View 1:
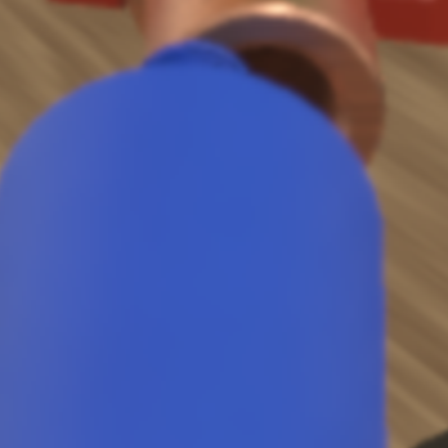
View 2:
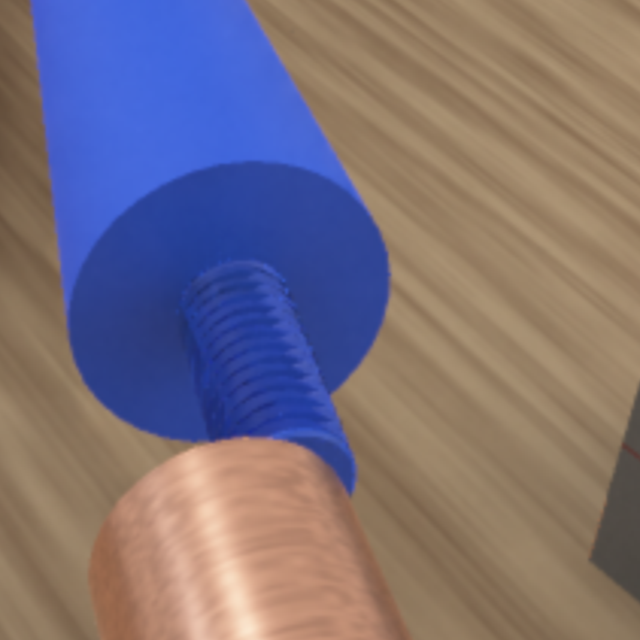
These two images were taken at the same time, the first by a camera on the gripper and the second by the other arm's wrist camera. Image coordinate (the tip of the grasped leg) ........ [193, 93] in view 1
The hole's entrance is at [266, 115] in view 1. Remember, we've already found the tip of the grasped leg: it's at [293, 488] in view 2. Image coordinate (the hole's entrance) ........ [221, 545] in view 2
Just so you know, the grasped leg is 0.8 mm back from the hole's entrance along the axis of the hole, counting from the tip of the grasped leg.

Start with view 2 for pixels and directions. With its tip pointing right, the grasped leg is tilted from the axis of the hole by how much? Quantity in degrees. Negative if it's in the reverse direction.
-3
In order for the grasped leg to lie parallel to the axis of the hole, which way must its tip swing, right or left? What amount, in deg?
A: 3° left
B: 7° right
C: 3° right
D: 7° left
C
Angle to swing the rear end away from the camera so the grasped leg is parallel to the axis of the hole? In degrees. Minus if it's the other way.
-1
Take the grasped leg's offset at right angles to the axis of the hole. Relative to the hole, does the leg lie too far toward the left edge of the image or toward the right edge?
It lies too far toward the right edge.
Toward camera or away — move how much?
1 mm away from the camera.
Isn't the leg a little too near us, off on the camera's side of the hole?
Yes
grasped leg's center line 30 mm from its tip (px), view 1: [176, 371]
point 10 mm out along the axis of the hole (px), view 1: [274, 196]
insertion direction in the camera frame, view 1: [0.04, -0.34, 0.94]
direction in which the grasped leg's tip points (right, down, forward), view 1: [0.09, -0.34, 0.93]
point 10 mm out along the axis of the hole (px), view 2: [182, 428]
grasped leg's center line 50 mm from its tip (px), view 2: [157, 77]
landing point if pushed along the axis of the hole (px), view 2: [297, 497]
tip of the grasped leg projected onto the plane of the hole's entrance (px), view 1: [193, 87]
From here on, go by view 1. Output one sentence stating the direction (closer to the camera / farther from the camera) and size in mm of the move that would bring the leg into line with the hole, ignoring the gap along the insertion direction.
Move it 2 mm farther from the camera.
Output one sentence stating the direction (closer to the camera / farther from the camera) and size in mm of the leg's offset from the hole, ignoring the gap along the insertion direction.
The leg is 2 mm closer to the camera.
